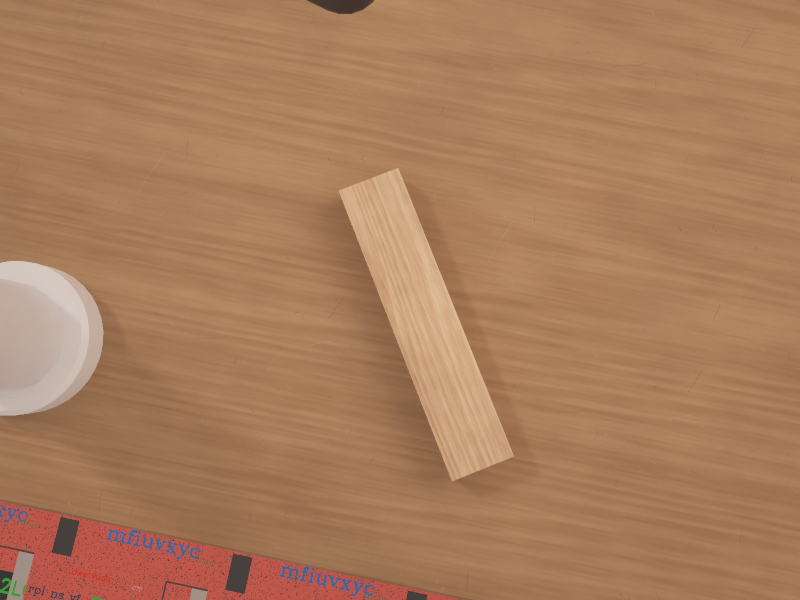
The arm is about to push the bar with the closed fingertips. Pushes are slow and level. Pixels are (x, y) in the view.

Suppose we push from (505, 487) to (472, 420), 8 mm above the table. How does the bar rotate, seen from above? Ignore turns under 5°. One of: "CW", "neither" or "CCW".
neither
